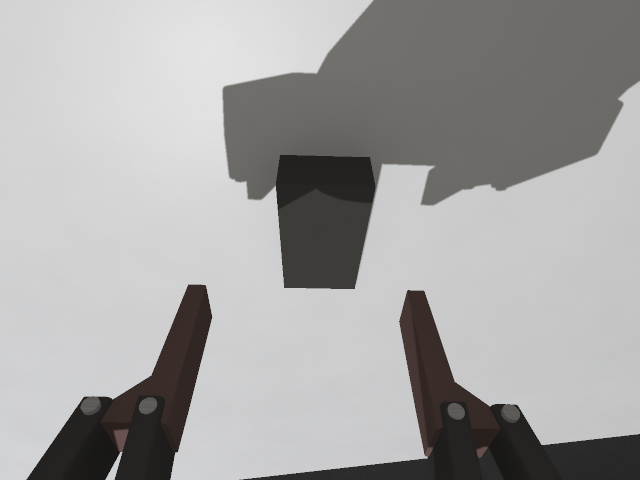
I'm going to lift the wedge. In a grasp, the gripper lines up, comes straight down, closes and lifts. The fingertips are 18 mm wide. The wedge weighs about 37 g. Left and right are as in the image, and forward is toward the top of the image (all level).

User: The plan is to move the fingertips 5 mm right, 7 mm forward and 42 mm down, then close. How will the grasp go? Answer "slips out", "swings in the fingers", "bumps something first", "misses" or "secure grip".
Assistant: secure grip

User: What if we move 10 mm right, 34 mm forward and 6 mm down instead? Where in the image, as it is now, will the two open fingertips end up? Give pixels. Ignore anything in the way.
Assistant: (225, 219) and (443, 226)

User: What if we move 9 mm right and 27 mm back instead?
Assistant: (241, 345) and (414, 349)
